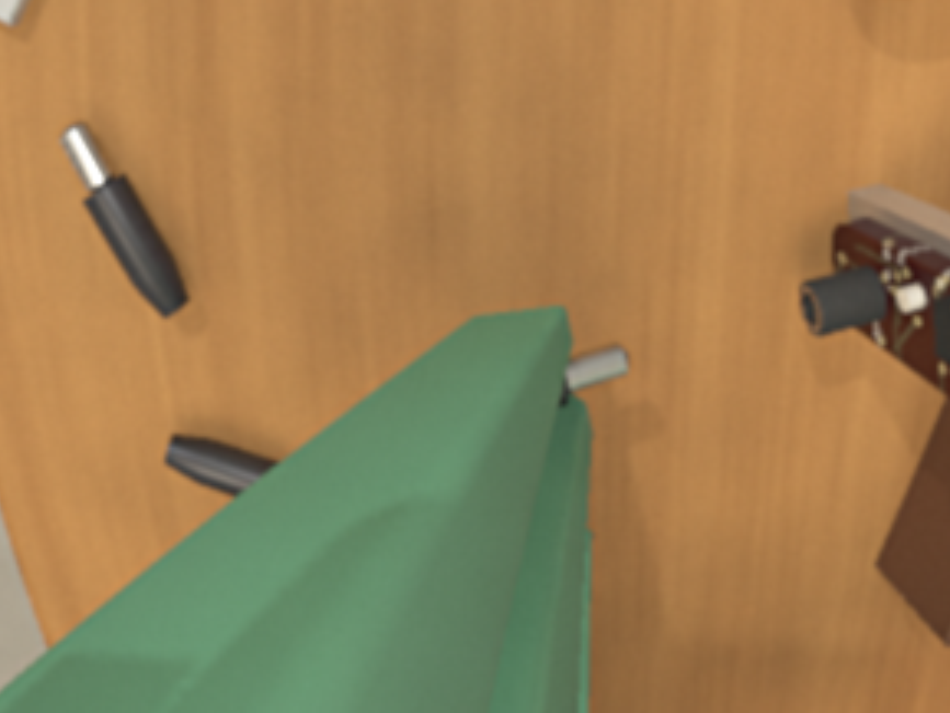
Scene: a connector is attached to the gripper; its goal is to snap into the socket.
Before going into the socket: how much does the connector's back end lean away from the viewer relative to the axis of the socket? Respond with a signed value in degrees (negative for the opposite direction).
-6

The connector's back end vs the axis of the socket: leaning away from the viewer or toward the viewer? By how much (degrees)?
Toward, 6 degrees

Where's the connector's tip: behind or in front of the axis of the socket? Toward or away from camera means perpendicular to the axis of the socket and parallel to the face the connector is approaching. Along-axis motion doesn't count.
In front

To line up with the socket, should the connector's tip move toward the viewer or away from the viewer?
Away
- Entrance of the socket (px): [809, 309]
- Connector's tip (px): [625, 357]
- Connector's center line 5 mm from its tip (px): [595, 366]
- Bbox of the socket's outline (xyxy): [802, 292, 817, 327]
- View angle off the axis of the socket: 69 degrees
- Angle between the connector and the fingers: 64 degrees
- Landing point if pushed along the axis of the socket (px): [821, 305]
